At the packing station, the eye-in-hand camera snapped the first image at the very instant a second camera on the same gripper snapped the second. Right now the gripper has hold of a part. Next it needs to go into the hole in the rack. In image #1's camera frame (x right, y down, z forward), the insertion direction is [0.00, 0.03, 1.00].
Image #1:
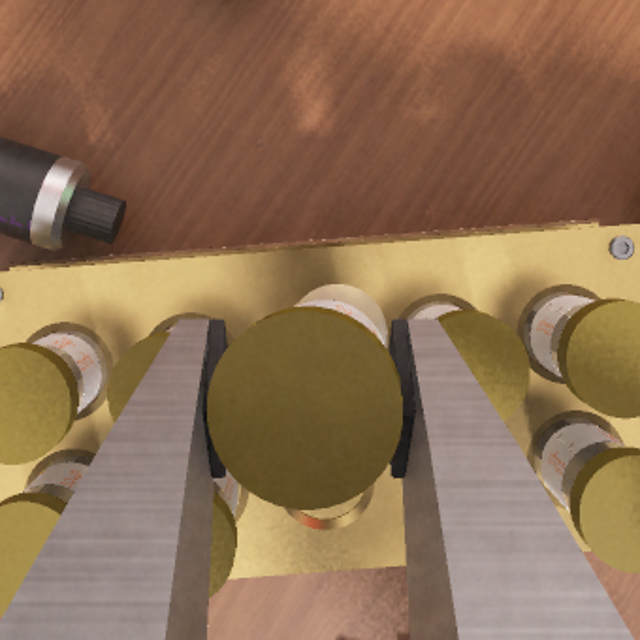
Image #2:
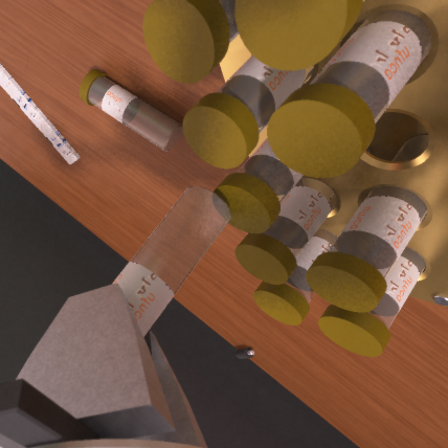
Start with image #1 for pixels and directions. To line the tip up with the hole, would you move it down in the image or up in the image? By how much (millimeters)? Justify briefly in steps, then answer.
Tip at (337, 333), hole at (325, 479)
Gap along the axis ≈ 44.7 mm
Pushed straight in, it lands at (330, 310)
Its miss has a component of 168.8 px up in the image
Scale that way ≈ 4.12 px/mm
Offset = 168.8 / 4.12 = 41.0 mm
=> Down, 41.0 mm
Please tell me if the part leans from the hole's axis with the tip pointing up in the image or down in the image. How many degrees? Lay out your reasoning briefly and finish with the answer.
Tip at (337, 333)
50 mm back along its center line: (319, 375)
If it were straight, that would be at (351, 375)
The difference has a component of 0.0 px down in the image
At about 6.95 px/mm, that's 0.0 / 6.95 = 0.0 mm
Its back end leans asin(0.0 / 50) = 0° that way
=> 0°
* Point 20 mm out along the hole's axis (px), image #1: (327, 504)
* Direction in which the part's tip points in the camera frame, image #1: [0.09, 0.03, 1.00]
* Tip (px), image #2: (209, 202)
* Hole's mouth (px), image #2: (389, 141)
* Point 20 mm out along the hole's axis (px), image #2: (360, 180)
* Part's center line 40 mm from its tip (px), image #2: (145, 286)
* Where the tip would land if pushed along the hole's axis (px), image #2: (273, 129)
